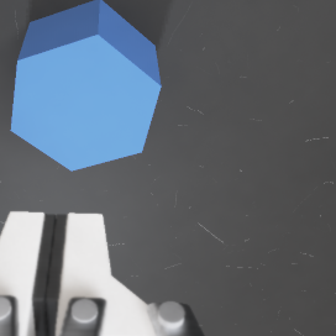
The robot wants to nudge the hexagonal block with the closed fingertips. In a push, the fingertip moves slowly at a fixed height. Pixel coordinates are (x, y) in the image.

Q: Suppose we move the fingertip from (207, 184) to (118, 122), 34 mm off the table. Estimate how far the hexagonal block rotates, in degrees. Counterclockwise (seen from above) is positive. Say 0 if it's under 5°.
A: 0
